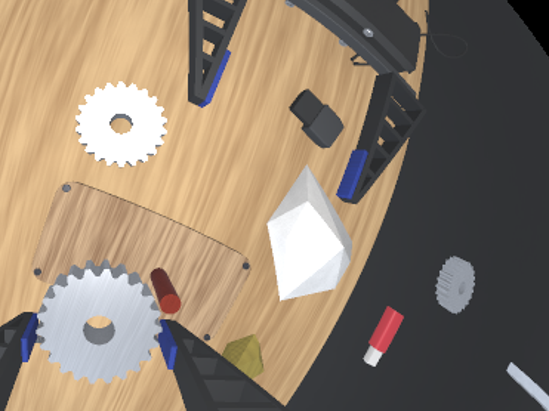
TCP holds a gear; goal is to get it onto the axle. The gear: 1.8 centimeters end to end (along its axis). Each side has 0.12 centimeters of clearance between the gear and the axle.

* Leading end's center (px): [99, 315]
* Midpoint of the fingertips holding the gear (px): [98, 325]
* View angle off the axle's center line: 23°
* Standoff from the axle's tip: 15.8 mm
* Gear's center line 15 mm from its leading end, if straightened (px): [97, 328]
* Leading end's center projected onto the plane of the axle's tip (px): [100, 302]
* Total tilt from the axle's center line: 3°
